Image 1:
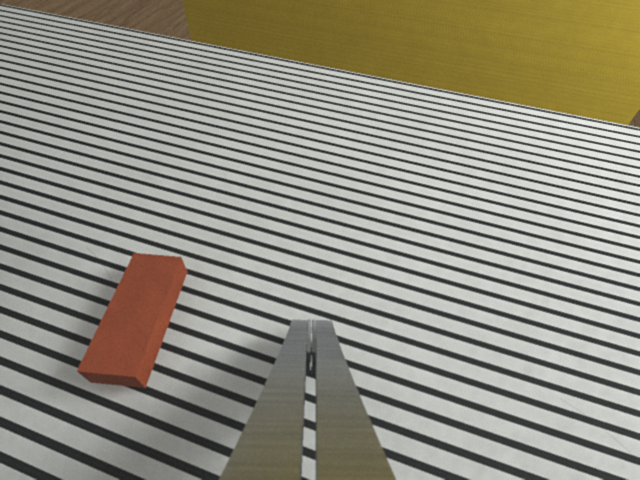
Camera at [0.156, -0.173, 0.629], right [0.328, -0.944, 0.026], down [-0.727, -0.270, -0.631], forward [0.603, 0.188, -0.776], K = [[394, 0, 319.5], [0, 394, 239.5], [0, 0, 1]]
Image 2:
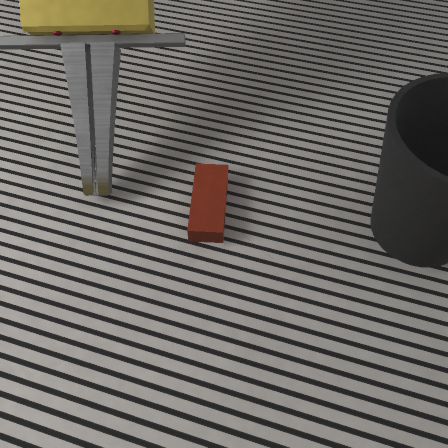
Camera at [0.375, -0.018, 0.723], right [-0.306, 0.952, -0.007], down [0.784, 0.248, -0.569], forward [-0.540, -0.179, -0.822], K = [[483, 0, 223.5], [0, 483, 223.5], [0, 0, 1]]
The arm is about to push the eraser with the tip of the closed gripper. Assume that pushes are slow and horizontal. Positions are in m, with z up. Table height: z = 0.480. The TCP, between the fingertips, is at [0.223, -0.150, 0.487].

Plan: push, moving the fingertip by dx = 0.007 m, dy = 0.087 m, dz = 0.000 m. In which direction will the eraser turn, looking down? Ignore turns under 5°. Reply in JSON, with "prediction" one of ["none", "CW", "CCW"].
{"prediction": "CCW"}
